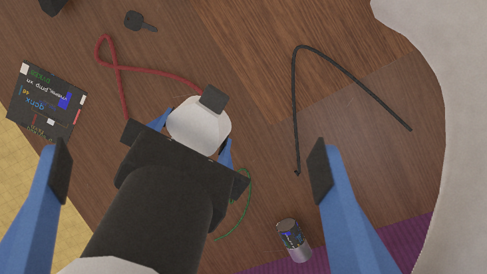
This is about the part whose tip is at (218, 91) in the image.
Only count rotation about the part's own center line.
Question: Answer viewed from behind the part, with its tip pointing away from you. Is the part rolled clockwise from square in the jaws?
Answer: No
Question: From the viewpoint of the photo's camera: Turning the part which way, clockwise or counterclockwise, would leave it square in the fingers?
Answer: Counterclockwise
